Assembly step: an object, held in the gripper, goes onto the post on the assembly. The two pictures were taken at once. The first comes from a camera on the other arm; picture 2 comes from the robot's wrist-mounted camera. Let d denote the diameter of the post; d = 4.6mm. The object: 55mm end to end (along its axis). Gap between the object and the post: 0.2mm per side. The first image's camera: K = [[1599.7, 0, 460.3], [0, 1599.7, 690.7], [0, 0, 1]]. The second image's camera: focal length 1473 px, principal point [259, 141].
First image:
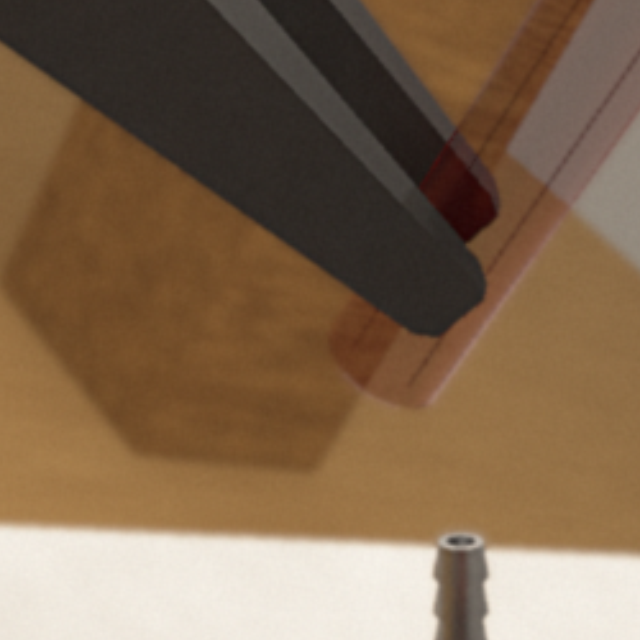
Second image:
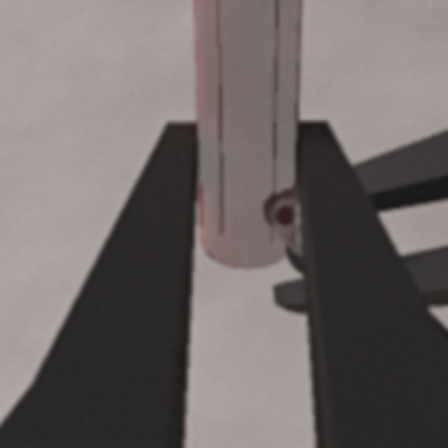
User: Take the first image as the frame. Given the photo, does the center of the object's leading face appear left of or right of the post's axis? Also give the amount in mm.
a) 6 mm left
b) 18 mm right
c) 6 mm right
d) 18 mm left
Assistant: a
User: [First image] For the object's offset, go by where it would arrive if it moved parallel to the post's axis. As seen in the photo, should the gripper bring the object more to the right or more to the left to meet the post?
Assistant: It should bring it more to the right.
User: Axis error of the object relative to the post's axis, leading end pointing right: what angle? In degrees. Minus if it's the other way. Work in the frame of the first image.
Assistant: -30
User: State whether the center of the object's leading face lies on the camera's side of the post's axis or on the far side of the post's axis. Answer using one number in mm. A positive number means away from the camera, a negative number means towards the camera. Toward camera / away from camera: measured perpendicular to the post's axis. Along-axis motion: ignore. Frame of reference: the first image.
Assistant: 1
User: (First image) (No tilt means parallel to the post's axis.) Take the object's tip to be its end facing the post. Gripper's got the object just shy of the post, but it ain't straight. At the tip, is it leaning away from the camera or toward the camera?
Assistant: Away
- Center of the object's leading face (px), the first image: [381, 365]
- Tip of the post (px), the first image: [460, 540]
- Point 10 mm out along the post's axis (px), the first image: [460, 413]
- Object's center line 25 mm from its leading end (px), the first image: [569, 85]
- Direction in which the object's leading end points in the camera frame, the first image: [-0.50, 0.57, 0.65]
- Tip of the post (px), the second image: [286, 215]
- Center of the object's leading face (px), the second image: [247, 238]
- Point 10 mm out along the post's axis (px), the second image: [257, 189]
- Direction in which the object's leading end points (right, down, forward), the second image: [-0.01, 0.78, 0.63]
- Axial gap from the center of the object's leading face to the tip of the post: 13 mm
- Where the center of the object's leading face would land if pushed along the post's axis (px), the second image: [287, 269]
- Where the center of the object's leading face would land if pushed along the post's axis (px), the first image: [385, 538]
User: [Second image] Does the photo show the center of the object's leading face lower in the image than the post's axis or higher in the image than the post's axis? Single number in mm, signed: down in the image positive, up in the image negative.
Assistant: 6
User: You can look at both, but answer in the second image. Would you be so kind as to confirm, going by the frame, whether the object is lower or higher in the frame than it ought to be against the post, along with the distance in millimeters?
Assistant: Lower, 6 mm
